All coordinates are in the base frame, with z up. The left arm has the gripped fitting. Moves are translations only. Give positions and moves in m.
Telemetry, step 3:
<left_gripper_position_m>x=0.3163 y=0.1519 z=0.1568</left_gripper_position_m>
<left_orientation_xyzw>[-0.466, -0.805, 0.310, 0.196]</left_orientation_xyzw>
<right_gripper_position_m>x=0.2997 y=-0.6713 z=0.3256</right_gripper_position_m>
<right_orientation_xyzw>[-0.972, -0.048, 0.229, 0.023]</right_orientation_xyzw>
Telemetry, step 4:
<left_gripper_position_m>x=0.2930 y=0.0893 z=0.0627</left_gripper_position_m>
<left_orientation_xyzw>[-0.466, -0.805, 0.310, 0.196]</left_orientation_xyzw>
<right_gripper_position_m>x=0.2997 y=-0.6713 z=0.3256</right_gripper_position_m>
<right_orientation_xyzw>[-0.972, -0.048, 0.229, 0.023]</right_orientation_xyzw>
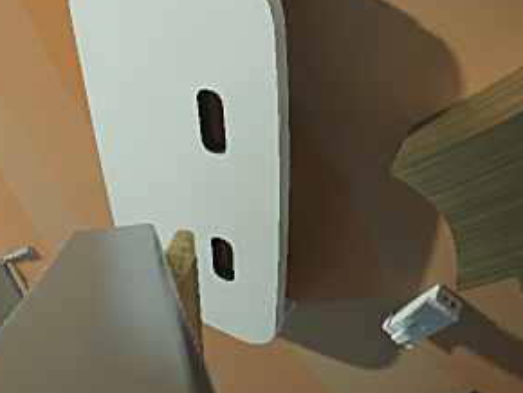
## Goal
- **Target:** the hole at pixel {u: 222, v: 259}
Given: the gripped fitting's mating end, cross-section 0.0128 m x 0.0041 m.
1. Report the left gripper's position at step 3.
x=0.3163 y=0.1519 z=0.1568

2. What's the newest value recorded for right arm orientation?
[-0.972, -0.048, 0.229, 0.023]

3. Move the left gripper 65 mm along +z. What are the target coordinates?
x=0.2930 y=0.0893 z=0.1277

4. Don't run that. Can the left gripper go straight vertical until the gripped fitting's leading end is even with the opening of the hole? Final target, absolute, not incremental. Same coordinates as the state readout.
x=0.2930 y=0.0893 z=0.0495
